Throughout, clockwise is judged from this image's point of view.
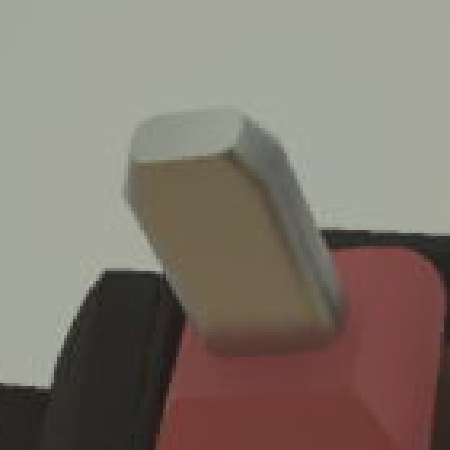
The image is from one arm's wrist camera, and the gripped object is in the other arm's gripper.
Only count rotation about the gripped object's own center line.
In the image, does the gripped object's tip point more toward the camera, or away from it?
toward
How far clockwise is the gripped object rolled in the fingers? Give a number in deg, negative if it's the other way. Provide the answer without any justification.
-7
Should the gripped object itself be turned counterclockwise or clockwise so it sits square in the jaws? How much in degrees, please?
clockwise, 7°
